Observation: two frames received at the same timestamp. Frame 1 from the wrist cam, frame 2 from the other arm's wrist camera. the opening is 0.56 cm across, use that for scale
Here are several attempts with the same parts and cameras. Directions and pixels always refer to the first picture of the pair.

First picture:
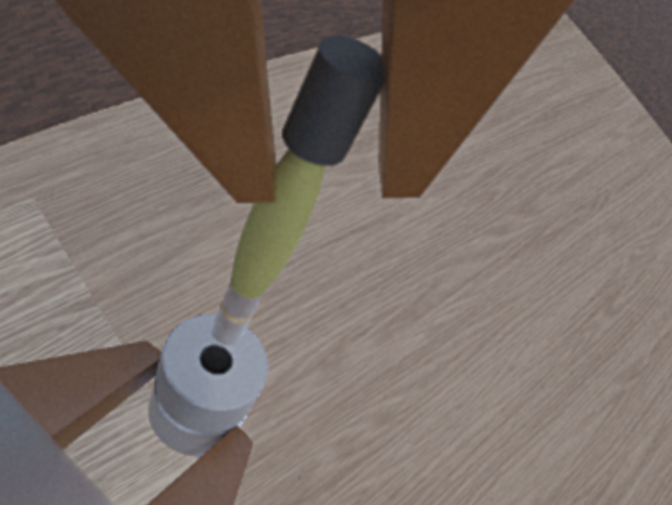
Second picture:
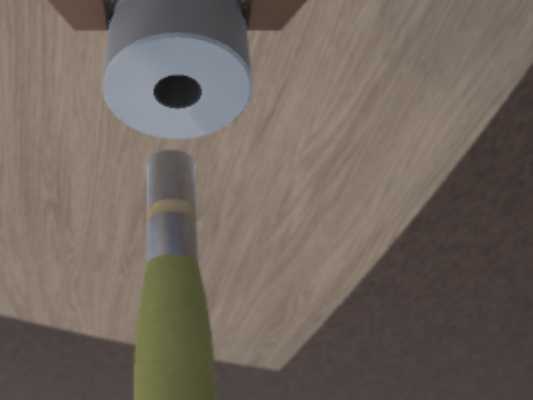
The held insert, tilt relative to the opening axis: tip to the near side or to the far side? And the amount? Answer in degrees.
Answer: near side, 5 degrees
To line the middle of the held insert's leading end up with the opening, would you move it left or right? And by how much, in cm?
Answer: right, 0.02 cm
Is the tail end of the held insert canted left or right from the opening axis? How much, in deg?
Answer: right, 1 degree
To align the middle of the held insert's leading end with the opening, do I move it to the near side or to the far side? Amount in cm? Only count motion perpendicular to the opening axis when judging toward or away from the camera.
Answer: far side, 0.23 cm

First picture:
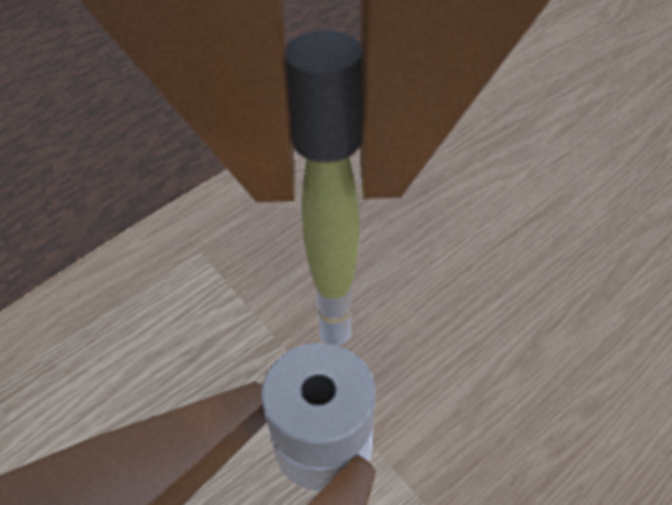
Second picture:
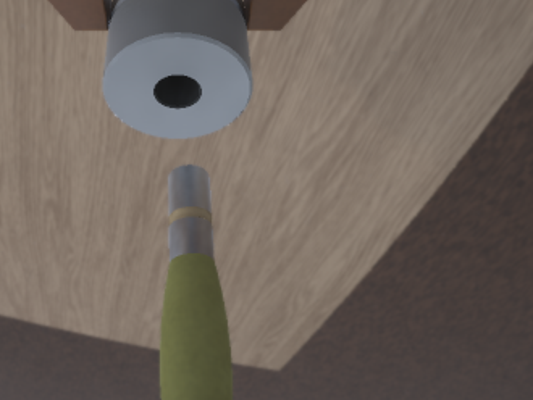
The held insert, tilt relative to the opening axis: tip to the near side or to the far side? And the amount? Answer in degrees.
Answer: near side, 1 degree
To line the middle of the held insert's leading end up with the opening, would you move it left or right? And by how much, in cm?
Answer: left, 0.32 cm
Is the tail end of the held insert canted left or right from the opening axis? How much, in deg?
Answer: 0 degrees
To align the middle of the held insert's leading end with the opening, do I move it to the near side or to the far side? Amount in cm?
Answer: near side, 0.56 cm

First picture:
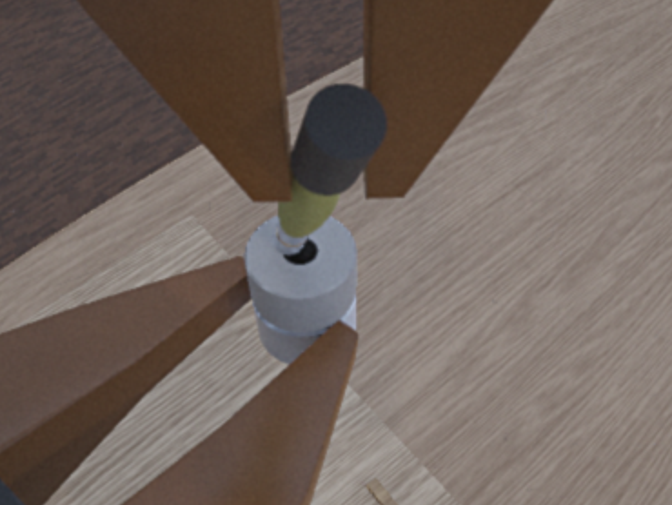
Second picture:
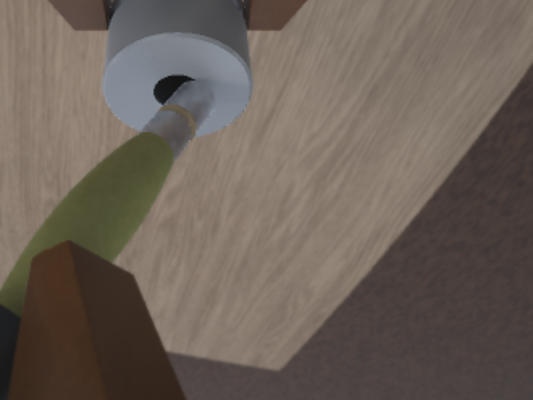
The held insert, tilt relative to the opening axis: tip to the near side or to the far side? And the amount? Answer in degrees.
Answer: far side, 27 degrees
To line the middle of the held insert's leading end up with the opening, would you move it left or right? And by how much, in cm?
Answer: right, 0.19 cm
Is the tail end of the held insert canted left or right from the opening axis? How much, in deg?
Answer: right, 8 degrees
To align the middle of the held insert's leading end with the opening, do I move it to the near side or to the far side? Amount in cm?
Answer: near side, 0.15 cm

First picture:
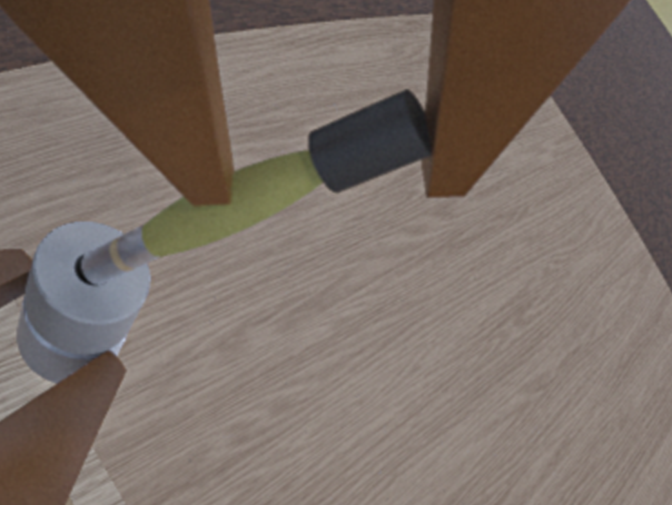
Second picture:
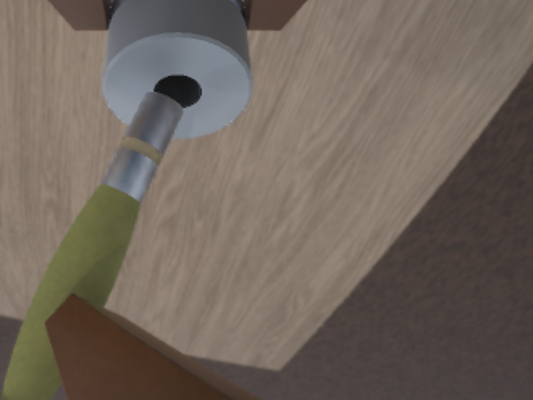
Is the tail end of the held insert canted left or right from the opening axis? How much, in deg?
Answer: right, 31 degrees
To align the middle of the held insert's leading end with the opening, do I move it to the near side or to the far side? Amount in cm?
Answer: far side, 0.28 cm
